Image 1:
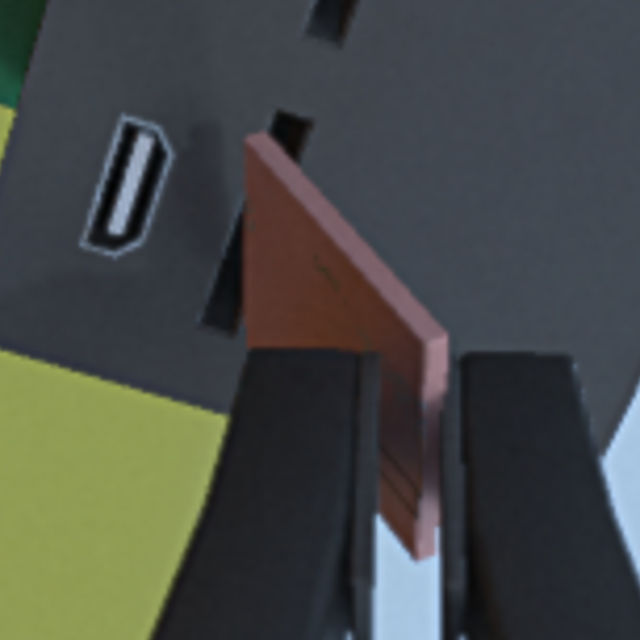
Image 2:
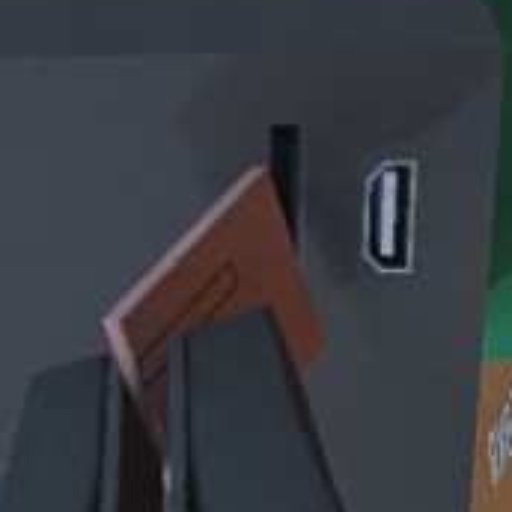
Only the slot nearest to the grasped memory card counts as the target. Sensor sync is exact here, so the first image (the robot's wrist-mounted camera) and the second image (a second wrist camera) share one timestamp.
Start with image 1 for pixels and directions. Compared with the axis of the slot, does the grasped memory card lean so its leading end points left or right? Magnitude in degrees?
left, 31°

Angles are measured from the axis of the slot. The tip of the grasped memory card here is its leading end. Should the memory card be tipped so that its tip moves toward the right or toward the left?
Its tip should move toward the right.

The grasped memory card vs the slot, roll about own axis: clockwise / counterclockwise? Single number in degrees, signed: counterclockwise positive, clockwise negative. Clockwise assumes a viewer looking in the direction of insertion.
+18

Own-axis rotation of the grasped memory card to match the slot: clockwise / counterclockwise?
clockwise

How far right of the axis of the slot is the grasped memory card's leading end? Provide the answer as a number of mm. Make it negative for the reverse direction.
+0.3

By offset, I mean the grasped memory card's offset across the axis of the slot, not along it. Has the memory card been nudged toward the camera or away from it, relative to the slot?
Toward it

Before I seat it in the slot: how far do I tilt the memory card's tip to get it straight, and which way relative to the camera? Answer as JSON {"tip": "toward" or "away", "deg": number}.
{"tip": "away", "deg": 2}

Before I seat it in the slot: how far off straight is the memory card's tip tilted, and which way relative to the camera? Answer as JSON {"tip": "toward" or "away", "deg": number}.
{"tip": "toward", "deg": 2}
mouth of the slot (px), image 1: [253, 227]
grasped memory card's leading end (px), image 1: [254, 240]
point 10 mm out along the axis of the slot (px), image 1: [245, 285]
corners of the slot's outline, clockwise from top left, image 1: [276, 112], [309, 122], [231, 335], [199, 326]
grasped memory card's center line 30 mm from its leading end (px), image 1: [419, 439]
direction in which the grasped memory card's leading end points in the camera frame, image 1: [-0.44, -0.49, 0.76]
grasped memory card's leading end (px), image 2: [290, 256]
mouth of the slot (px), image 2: [286, 220]
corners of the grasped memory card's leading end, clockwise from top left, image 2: [252, 166], [267, 166], [326, 342], [311, 342]
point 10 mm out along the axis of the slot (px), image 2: [292, 264]
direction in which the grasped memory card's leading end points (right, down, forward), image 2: [0.51, -0.46, 0.73]
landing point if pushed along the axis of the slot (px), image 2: [286, 233]
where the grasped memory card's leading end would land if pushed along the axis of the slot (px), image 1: [258, 210]

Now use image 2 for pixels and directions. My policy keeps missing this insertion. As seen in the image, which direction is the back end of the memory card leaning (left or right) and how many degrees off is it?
Left, 31 degrees

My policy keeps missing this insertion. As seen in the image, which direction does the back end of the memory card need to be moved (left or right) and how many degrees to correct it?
Right, 31 degrees

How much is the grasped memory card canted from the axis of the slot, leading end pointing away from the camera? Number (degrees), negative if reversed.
-1

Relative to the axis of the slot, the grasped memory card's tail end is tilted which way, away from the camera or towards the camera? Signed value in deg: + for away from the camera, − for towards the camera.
+1
